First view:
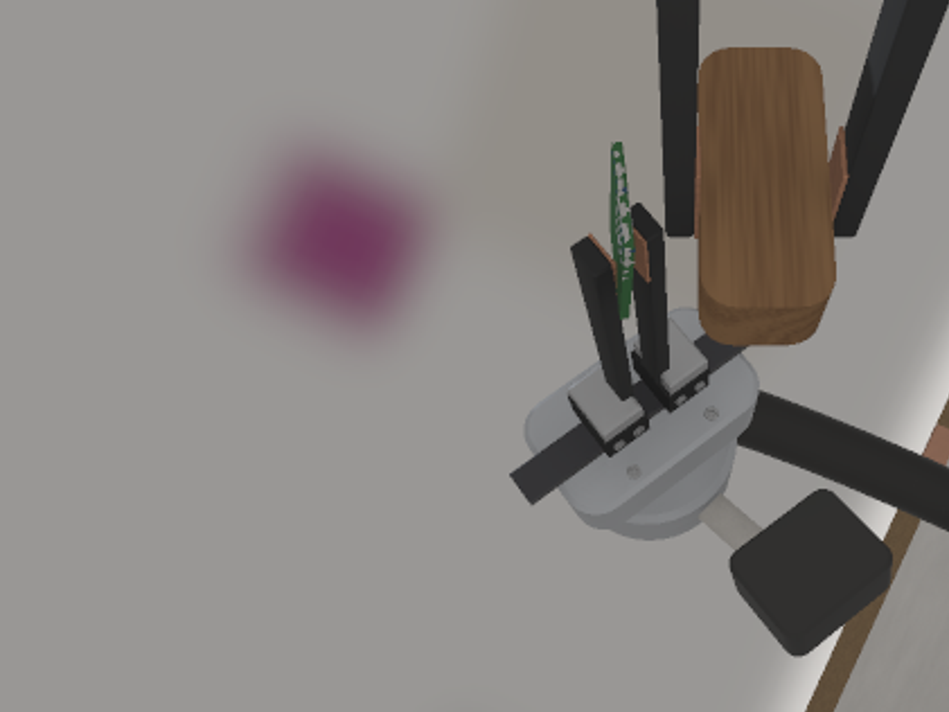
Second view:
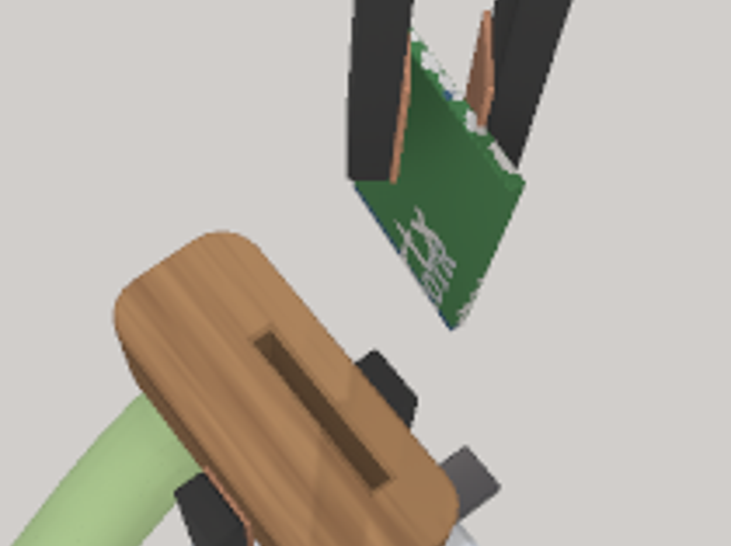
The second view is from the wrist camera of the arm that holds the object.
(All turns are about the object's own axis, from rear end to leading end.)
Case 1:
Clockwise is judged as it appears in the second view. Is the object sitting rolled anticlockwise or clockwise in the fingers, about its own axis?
Anticlockwise
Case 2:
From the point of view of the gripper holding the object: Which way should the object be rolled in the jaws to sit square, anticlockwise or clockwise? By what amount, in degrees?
Clockwise, 31 deg
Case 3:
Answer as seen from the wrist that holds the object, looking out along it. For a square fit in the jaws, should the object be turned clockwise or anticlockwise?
Clockwise
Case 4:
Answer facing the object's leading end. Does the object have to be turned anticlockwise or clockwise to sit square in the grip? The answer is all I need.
Anticlockwise
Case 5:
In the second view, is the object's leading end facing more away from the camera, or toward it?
Away
